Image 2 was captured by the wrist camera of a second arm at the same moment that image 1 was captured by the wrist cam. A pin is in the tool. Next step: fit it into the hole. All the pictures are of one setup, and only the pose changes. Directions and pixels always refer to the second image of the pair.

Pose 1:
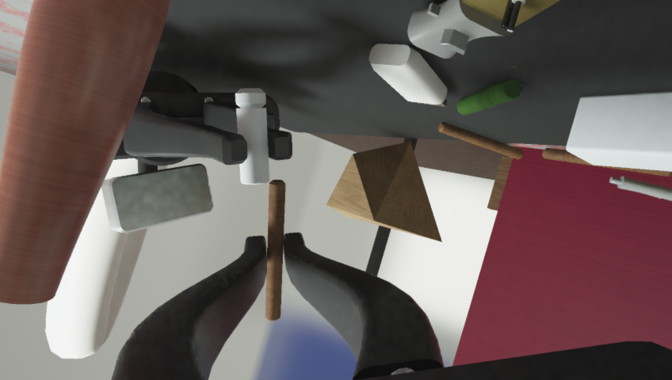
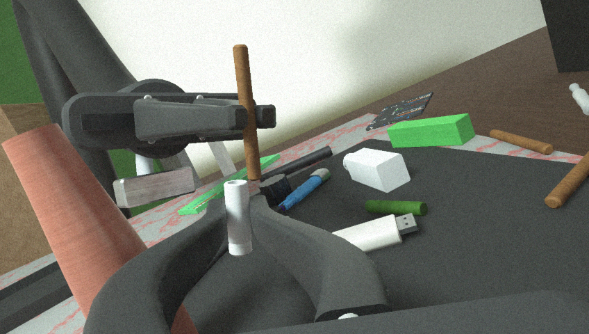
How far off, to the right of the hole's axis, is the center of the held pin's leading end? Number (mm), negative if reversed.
8.5

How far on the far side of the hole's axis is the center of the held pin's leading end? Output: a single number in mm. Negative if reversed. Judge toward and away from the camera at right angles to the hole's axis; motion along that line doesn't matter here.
1.2

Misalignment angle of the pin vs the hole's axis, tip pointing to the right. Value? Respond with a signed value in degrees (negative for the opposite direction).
3

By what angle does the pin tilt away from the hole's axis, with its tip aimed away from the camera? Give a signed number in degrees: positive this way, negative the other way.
4

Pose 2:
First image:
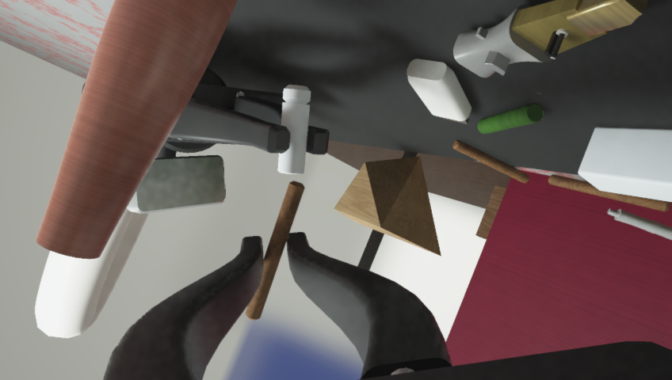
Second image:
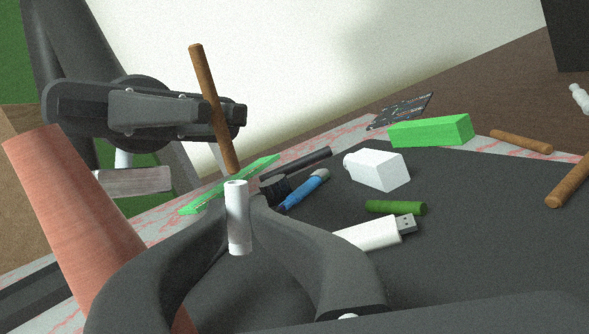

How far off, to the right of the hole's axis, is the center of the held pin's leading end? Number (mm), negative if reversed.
-0.2

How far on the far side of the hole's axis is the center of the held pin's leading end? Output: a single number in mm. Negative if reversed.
6.4

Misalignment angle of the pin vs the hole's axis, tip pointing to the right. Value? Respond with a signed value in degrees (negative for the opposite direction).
13

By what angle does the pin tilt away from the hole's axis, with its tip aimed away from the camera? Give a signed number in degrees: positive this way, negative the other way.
6

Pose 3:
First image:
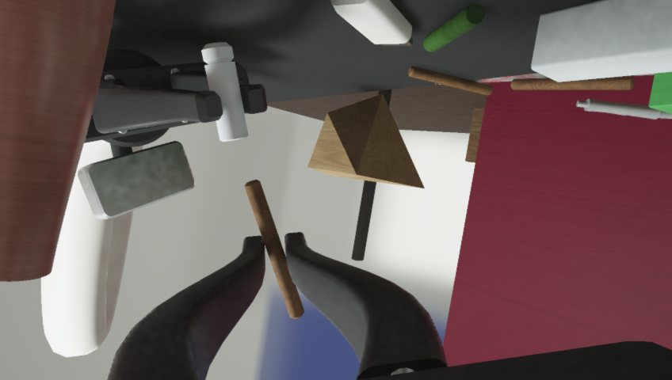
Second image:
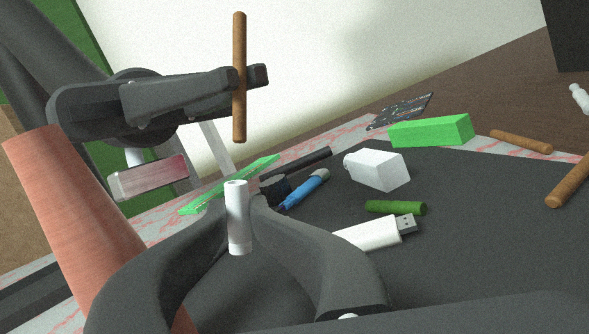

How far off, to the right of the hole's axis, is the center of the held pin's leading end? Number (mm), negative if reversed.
2.8

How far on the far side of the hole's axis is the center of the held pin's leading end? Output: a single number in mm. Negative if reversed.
1.4

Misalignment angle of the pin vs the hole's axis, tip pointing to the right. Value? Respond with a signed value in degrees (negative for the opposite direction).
-4

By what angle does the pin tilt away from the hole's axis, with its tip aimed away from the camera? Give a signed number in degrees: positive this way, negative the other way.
-10

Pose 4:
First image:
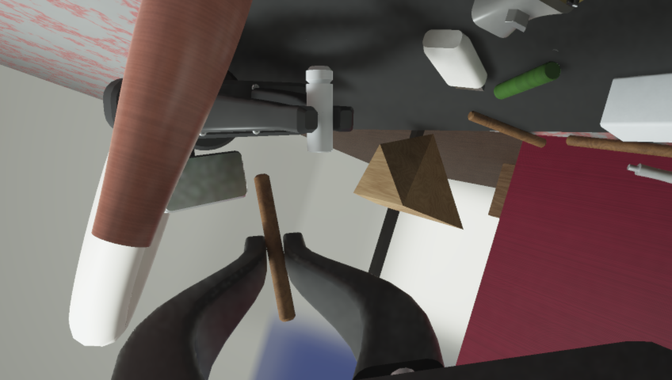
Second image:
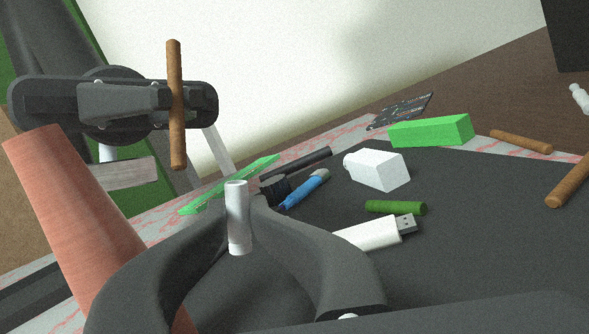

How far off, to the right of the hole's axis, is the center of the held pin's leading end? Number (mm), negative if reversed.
-22.5

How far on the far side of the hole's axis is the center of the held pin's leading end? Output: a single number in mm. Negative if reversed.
-8.1

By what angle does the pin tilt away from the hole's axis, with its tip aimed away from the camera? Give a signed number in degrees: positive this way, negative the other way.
-23
